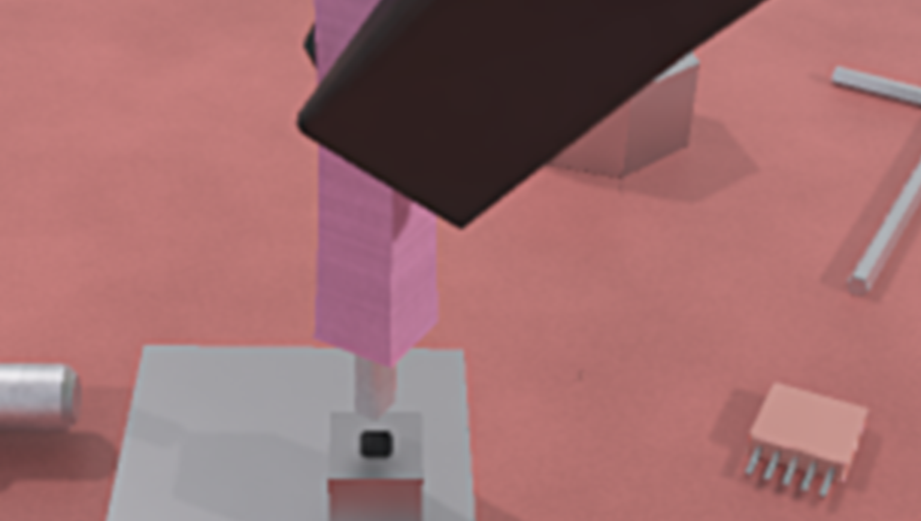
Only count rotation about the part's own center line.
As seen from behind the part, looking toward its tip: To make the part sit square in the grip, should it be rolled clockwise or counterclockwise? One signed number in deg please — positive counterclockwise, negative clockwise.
32
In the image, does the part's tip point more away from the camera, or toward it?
away
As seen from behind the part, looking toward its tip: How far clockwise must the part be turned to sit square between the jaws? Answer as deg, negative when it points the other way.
-32
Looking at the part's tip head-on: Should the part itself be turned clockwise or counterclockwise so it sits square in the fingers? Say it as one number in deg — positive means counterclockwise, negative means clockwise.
-32
